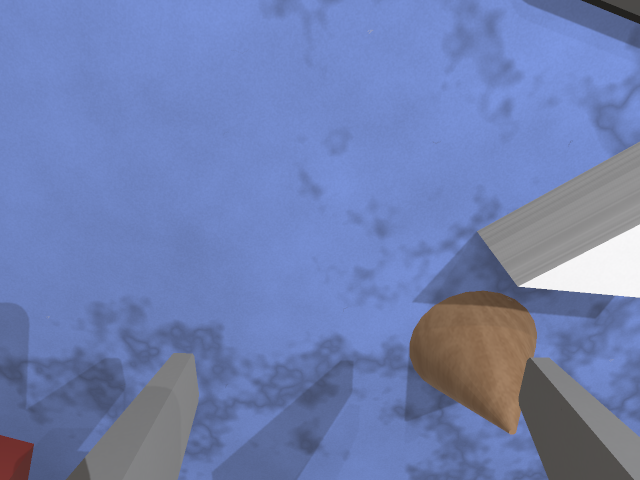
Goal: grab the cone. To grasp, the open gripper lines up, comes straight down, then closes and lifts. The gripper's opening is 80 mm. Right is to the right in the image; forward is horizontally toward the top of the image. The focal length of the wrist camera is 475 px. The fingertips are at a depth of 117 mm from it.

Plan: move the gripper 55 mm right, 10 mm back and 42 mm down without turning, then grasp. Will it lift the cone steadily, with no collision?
No
